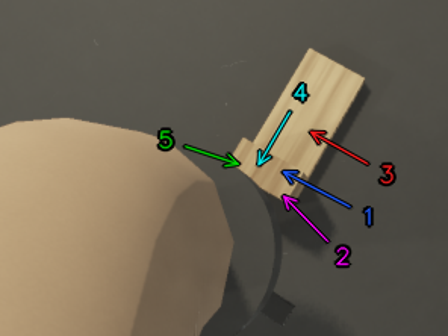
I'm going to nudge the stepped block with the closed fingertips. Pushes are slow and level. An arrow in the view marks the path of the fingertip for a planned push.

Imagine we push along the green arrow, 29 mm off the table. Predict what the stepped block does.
It slides, and turns counterclockwise by about 10° (seen from above).
